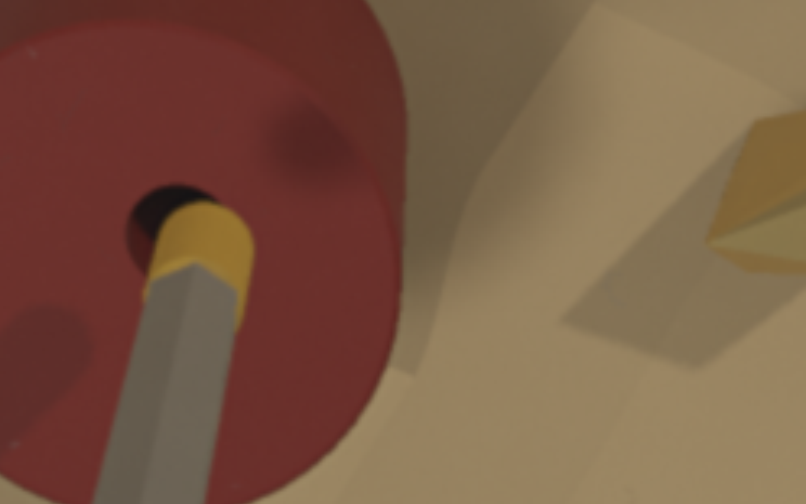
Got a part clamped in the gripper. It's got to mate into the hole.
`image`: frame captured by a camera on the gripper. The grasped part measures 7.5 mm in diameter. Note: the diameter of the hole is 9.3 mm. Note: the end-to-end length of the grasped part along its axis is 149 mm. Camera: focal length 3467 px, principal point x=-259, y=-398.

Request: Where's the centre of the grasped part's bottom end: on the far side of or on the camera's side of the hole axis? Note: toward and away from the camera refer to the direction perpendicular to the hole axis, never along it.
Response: camera's side
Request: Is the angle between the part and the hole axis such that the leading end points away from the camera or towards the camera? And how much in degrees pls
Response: 0°
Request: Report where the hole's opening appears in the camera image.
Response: x=179, y=236
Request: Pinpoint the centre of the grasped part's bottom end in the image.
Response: x=206, y=245
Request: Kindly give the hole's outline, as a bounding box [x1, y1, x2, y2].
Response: [125, 183, 234, 289]
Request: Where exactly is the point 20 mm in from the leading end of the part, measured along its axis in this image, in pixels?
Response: x=187, y=332
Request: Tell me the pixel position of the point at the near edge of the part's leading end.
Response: x=213, y=212
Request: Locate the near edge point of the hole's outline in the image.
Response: x=190, y=185
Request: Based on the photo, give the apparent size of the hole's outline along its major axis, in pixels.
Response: 111
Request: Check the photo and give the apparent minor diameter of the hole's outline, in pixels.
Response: 103
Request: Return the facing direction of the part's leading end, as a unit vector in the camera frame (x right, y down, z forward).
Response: [0.20, -0.14, 0.97]
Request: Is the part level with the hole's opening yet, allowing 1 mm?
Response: no
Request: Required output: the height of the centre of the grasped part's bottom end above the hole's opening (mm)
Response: 19.0
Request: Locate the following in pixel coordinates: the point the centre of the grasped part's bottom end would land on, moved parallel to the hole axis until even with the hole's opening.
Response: x=221, y=171
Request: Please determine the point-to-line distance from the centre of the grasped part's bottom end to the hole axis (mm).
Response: 6.9
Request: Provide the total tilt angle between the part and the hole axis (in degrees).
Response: 0
